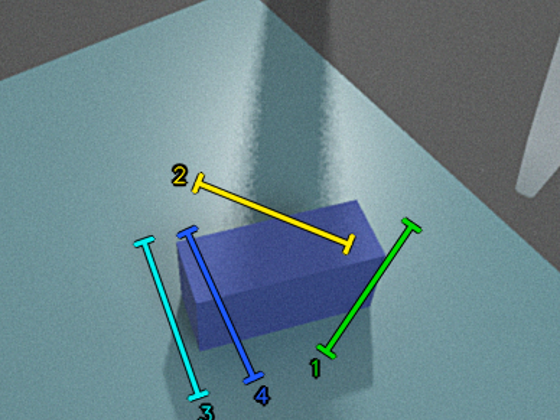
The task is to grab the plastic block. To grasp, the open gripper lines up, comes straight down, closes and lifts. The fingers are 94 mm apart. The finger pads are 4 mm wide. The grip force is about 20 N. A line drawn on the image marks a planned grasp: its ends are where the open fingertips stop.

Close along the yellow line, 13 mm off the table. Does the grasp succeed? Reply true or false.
false
